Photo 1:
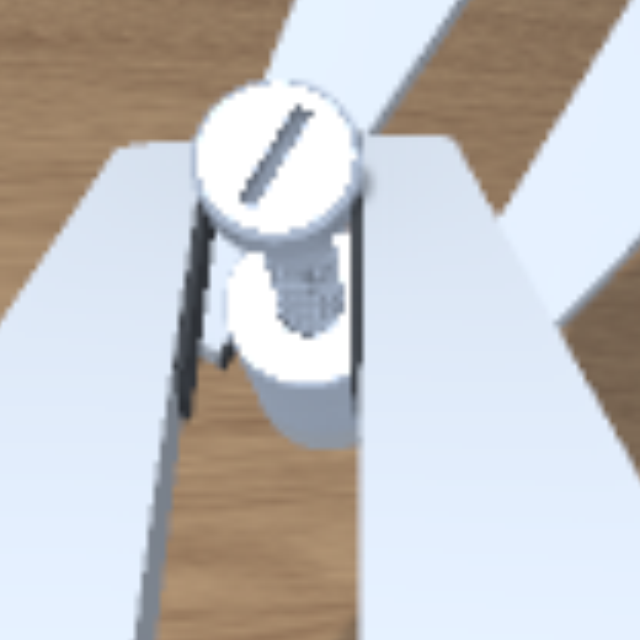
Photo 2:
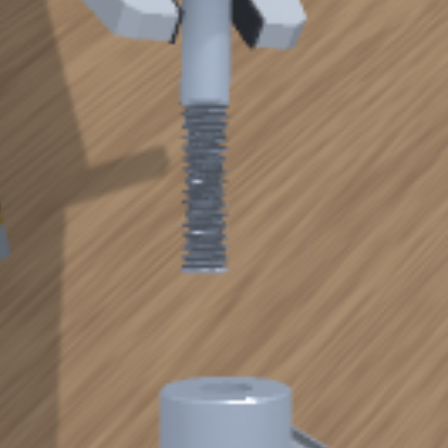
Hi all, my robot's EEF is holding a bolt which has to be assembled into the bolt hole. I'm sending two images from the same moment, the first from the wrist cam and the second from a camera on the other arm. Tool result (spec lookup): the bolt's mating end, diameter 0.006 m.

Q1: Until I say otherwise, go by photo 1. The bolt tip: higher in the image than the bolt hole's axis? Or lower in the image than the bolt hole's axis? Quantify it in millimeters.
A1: Lower, 3 mm
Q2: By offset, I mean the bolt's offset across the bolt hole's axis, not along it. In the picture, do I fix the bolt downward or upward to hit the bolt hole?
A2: Fix it upward in the picture.
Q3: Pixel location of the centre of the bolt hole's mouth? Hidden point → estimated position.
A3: [308, 303]
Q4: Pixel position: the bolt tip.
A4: [311, 301]
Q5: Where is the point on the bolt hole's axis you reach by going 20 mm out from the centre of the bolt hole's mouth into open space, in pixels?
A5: [293, 243]
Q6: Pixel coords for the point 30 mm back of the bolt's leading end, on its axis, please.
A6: [284, 195]
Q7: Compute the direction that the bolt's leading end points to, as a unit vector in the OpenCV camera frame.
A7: [0.01, 0.43, 0.90]
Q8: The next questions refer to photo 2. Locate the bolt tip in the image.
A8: [204, 271]
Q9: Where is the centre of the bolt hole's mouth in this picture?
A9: [225, 387]
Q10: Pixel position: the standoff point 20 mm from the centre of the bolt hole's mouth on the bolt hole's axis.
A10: [225, 218]
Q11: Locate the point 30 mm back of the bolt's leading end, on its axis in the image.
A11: [206, 21]
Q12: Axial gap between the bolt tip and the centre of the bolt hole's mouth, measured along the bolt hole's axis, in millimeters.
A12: 14 mm
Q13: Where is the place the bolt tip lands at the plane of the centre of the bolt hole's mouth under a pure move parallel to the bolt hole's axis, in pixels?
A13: [205, 383]
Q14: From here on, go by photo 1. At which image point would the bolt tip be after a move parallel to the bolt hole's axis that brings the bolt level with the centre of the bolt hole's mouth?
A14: [321, 337]
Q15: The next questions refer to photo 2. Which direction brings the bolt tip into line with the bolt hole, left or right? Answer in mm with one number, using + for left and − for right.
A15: -2
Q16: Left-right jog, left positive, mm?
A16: -2 mm
